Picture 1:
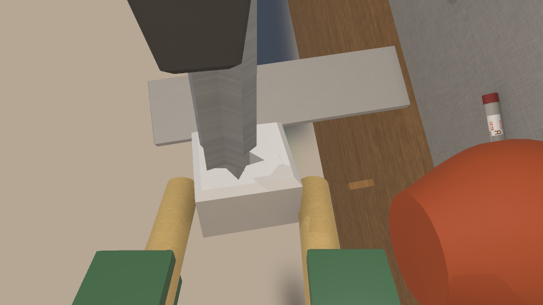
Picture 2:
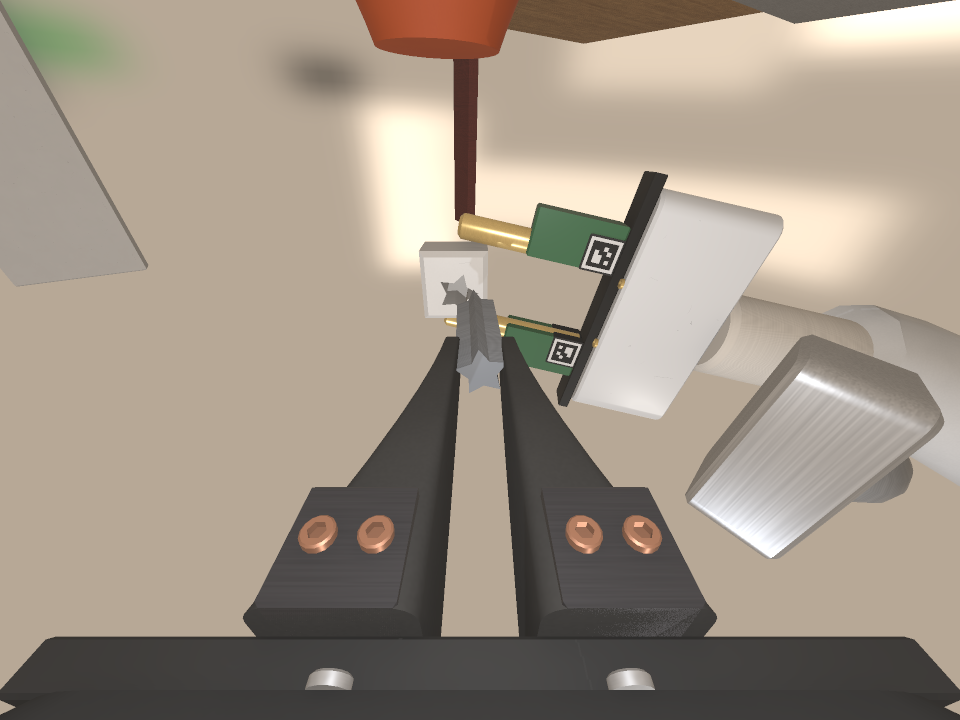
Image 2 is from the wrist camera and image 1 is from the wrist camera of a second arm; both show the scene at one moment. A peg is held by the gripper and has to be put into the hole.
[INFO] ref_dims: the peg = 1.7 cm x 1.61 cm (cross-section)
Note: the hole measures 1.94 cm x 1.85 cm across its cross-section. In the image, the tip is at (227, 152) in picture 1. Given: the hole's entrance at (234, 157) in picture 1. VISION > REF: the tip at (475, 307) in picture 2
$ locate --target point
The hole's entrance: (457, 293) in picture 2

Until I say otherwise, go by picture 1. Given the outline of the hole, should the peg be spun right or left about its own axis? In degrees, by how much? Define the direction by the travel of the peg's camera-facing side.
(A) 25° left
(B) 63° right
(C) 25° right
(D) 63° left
A
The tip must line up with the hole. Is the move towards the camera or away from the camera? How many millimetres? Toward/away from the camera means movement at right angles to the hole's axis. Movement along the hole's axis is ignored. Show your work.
Picture 1: tip at (227, 152), hole at (234, 157)
Picture 2: tip at (475, 307), hole at (457, 293)
Let g be the gap along the axis, d the offset away from picture 1's camera, and s the offset to the right in picture 1
s ≈ -2.0 mm
In picture 1 it looks 1.7 mm out along the axis: 0.7 g + 0.71 d + 0.01 s = 1.7
In picture 2 it looks 9.4 mm across the axis (right is positive): -0.99 d - 0.14 s = 9.4
Solving: g = 11.8 mm, d = -9.2 mm
=> away, 9.2 mm
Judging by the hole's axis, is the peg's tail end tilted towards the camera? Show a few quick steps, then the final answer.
If it were straight, the peg would be seen about 45° from end-on
It's seen about 43° from end-on
Its tail end leans 45 - 43 = 2° towards the camera, so its tip points away from the camera
=> yes
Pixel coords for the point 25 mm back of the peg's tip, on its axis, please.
(221, 82)
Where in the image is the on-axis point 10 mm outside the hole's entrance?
(232, 135)
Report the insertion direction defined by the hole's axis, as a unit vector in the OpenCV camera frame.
[-0.01, 0.71, 0.71]
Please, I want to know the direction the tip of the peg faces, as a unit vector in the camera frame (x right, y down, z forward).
[-0.03, 0.68, 0.74]
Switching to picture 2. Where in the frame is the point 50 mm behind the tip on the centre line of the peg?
(481, 362)
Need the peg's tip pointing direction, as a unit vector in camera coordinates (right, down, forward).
[-0.05, -0.51, 0.86]
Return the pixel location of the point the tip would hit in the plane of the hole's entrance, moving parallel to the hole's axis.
(476, 298)
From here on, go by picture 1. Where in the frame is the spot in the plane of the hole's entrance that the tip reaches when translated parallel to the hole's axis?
(230, 178)
